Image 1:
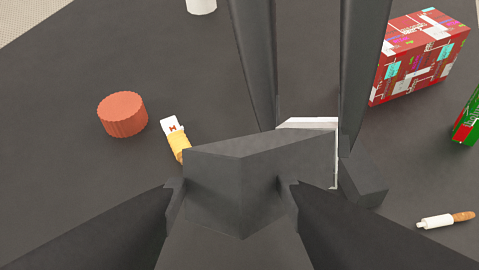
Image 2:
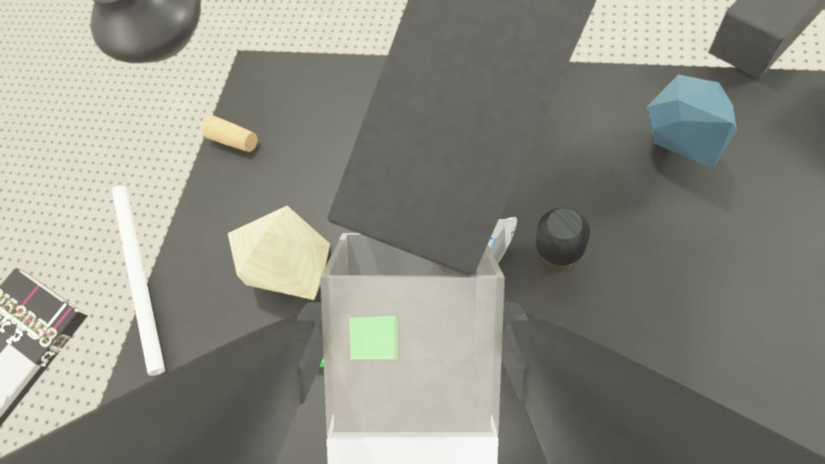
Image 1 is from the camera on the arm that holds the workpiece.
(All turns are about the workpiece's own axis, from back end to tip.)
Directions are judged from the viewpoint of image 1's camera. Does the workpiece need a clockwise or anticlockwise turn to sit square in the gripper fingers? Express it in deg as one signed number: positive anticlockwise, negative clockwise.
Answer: 0
